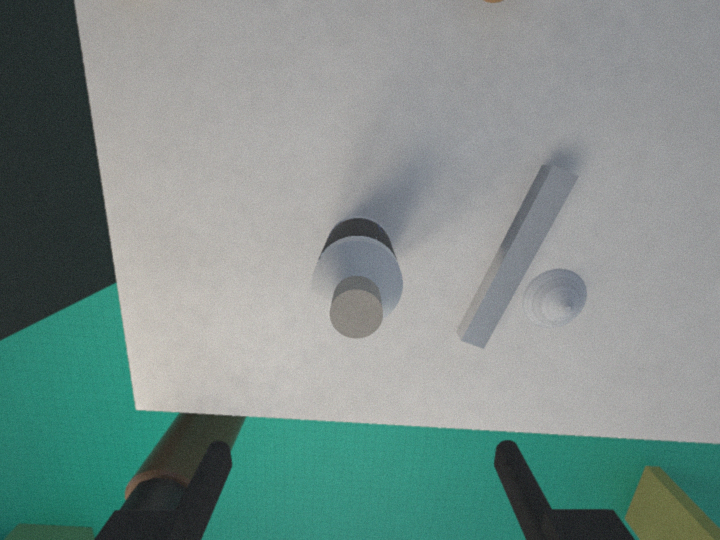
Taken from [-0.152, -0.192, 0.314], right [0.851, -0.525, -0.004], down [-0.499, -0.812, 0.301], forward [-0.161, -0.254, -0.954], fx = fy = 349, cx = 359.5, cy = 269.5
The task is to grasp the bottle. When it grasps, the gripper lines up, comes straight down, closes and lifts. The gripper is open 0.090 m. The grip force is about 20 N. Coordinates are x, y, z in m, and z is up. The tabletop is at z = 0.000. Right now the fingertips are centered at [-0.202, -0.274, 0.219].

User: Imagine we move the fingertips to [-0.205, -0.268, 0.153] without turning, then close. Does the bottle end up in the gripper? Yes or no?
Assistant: No

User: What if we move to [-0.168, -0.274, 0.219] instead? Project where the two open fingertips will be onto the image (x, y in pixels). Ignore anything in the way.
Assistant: [314, 410] and [588, 410]
